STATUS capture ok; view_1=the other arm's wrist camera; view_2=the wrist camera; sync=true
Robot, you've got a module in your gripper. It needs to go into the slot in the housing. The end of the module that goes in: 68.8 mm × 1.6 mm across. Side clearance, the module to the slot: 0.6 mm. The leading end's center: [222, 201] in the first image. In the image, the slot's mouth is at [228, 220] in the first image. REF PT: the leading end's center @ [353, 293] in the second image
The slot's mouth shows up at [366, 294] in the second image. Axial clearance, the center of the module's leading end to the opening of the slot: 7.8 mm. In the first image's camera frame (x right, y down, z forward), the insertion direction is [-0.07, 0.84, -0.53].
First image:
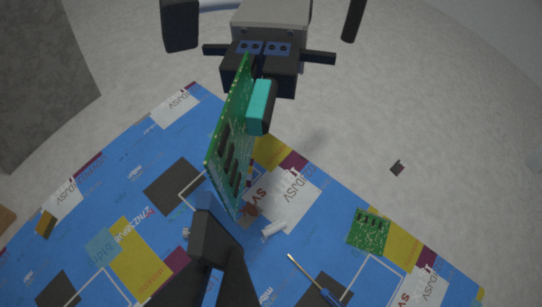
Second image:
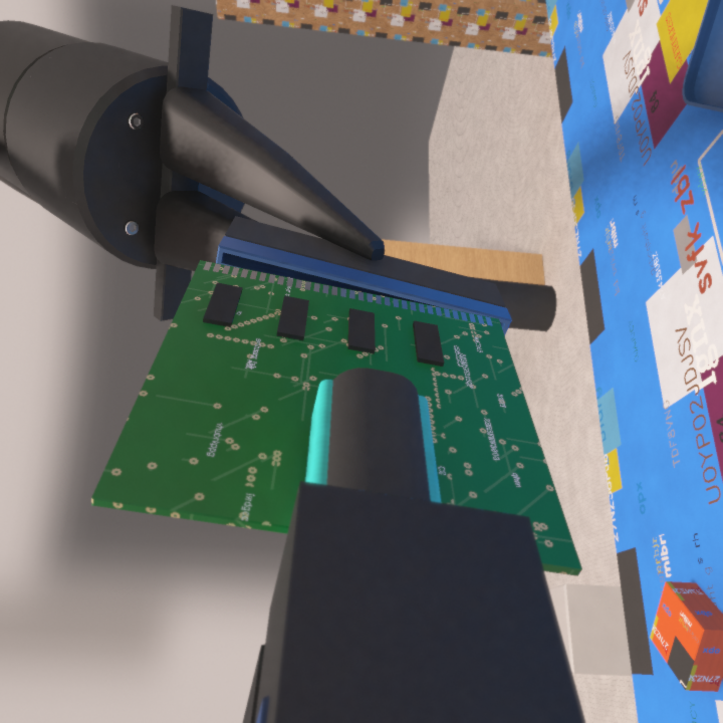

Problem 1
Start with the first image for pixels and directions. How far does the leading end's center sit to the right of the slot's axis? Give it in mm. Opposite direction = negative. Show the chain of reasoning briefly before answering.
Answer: Leading end at [222, 201], slot at [228, 220]
Gap along the axis ≈ 7.8 mm
Pushed straight in, it lands at [220, 217]
Its miss has a component of 8.0 px to the left
Scale that way ≈ 2.15 px/mm
Offset = 8.0 / 2.15 = 3.7 mm
=> -3.7
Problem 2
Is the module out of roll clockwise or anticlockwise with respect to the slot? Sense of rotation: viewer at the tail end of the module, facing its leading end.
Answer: anticlockwise
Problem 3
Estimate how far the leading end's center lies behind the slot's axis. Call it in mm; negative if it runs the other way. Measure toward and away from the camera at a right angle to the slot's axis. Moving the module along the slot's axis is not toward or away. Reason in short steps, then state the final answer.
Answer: The first image: leading end at [222, 201], slot at [228, 220]
The second image: leading end at [353, 293], slot at [366, 294]
Let g be the gap along the axis, d the offset away from the first image's camera, and s the offset to the right in the first image
s ≈ -3.7 mm
In the first image it looks 8.3 mm out along the axis: 0.97 g - 0.26 d = 8.3
In the second image it looks -3.0 mm across the axis (right is positive): 1.0 d = -3.0
Solving: g = 7.8 mm, d = -3.0 mm
=> -3.0
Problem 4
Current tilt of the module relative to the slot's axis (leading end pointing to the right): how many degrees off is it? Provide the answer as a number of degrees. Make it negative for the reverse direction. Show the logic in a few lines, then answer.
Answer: Leading end at [222, 201]
30 mm back along its center line: [237, 149]
If it were straight, that would be at [231, 147]
The difference has a component of 5.5 px to the right
At about 1.9 px/mm, that's 5.5 / 1.9 = 2.9 mm
Its tail end leans asin(2.9 / 30) = 6° that way, so its leading end points to the left
=> -6
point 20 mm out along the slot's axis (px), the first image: [233, 182]
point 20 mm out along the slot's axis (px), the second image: [367, 332]
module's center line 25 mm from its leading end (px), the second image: [352, 356]
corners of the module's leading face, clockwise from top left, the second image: [206, 260], [493, 317], [491, 323], [205, 267]
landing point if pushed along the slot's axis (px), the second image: [353, 279]
